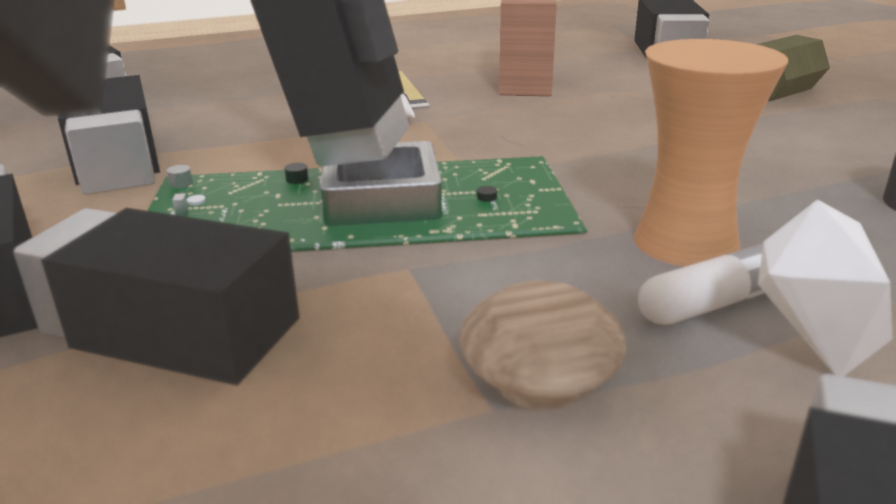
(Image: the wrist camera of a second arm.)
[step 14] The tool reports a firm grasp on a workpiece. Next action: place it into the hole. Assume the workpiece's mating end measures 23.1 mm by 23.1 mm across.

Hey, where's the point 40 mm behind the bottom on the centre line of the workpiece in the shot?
(322, 16)
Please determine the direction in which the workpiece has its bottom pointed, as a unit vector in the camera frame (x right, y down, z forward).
[0.24, 0.84, 0.49]
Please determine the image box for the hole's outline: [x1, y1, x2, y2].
[336, 145, 425, 182]
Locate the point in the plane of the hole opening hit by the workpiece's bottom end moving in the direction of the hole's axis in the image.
(365, 164)
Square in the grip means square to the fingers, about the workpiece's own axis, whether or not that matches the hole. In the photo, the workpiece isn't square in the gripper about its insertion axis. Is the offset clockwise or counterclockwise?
Counterclockwise
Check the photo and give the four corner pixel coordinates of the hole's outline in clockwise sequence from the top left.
(337, 150), (419, 145), (425, 177), (336, 182)
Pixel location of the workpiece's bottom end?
(364, 147)
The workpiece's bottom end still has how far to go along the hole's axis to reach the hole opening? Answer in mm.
6 mm
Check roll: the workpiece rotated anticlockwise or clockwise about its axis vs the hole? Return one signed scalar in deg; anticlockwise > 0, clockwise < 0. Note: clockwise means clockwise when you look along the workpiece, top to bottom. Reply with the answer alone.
-22
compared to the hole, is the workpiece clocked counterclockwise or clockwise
clockwise
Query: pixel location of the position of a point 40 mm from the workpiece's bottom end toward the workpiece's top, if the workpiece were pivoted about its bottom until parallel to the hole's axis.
(355, 11)
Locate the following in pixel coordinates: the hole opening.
(379, 163)
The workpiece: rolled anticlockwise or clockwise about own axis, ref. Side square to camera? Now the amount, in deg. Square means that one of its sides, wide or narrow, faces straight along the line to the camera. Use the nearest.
Clockwise, 28°
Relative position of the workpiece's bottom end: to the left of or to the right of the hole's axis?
Left
